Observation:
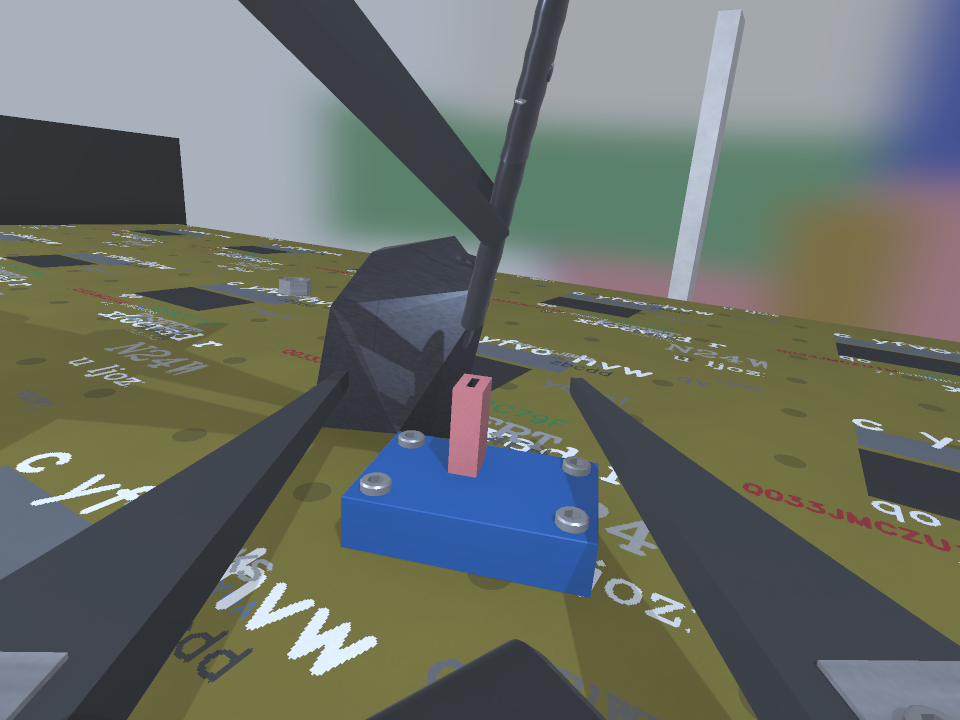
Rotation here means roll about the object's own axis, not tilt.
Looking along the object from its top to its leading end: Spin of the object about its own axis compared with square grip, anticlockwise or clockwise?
clockwise
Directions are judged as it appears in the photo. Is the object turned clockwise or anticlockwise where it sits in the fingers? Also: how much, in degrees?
10° clockwise
